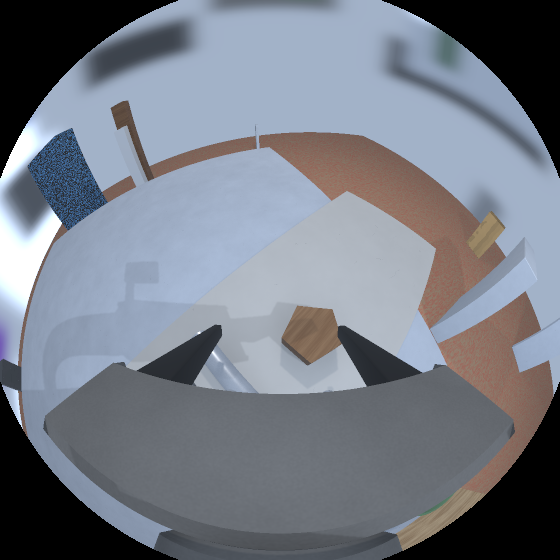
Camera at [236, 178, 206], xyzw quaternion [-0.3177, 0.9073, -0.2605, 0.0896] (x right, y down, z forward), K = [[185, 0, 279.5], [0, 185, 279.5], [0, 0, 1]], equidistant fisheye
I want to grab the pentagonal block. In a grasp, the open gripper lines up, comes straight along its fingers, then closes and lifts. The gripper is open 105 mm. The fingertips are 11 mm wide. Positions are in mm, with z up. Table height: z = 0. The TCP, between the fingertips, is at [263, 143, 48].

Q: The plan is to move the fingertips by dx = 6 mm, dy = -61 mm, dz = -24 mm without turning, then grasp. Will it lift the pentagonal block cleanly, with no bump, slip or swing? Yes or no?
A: No

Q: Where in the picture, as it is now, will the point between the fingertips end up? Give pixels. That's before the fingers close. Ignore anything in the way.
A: [309, 293]

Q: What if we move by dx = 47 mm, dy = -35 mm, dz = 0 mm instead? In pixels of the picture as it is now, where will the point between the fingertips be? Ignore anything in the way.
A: [265, 277]

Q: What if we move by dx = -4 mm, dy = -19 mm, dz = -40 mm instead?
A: [293, 331]

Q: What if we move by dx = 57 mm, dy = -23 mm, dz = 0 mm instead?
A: [249, 280]

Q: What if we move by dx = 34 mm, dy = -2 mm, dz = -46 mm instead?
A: [257, 324]

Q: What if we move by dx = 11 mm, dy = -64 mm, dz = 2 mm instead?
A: [310, 276]

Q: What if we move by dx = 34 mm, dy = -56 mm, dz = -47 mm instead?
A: [286, 291]
